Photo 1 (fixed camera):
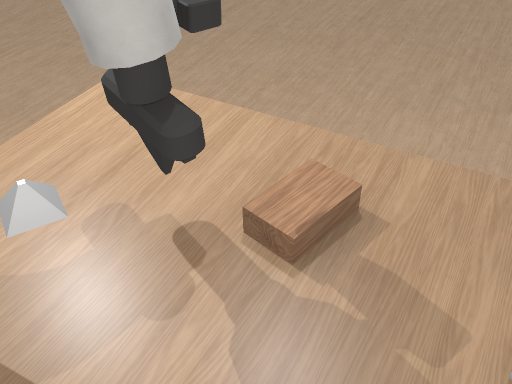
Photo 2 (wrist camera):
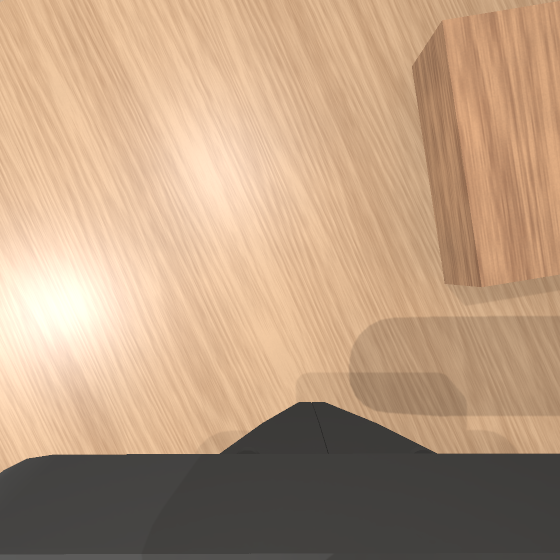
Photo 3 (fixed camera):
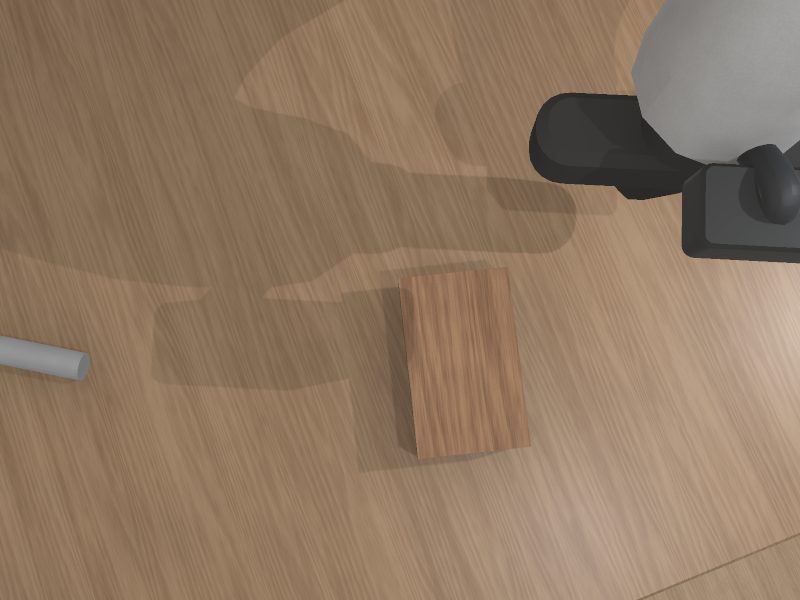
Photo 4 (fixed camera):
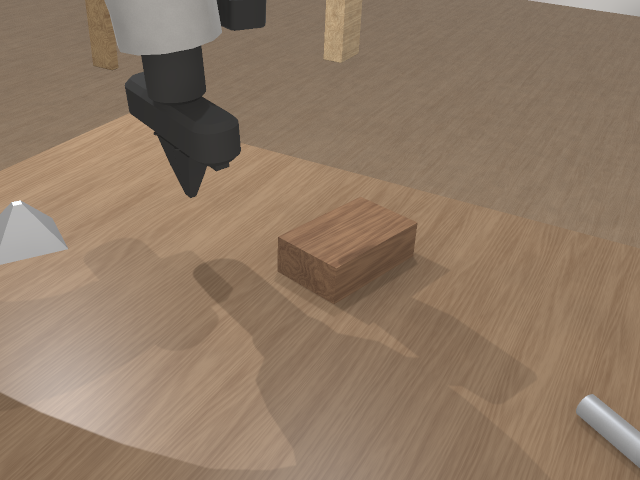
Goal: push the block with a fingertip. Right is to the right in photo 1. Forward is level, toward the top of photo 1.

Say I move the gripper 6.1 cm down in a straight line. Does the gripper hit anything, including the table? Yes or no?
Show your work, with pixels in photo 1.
Path of the gripper's tip: [166, 172] to [173, 219]
Height above the table: 5.2 cm to -1.0 cm
After 5.2 cm, a finger hits the table at [169, 212].
Answer: Yes
